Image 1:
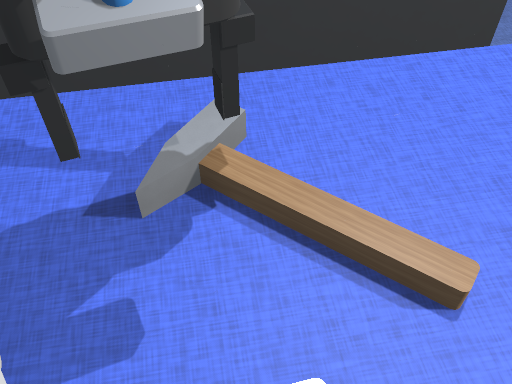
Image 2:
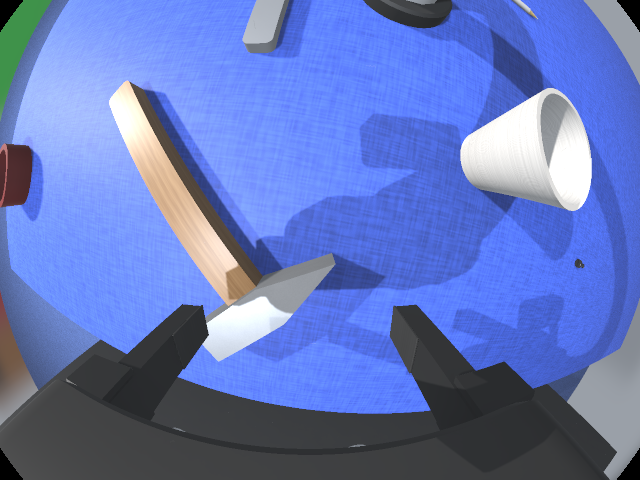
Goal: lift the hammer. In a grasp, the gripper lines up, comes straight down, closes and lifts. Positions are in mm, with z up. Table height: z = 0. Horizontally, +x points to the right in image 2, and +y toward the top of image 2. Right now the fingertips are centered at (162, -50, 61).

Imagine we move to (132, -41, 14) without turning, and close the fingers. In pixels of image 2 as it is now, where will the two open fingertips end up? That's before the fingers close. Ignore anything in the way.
(195, 277) and (331, 279)

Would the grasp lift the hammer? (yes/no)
no
